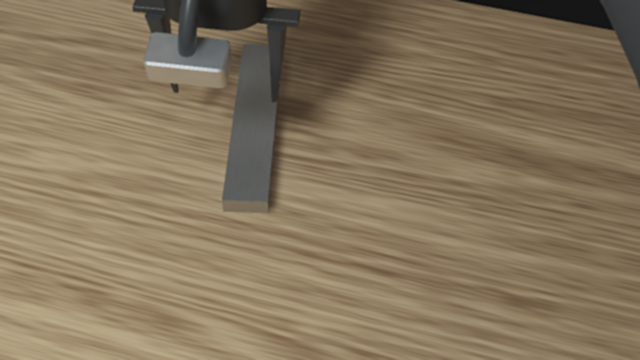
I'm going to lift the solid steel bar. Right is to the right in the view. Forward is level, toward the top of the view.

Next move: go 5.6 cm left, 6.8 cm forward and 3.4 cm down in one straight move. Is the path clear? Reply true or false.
true
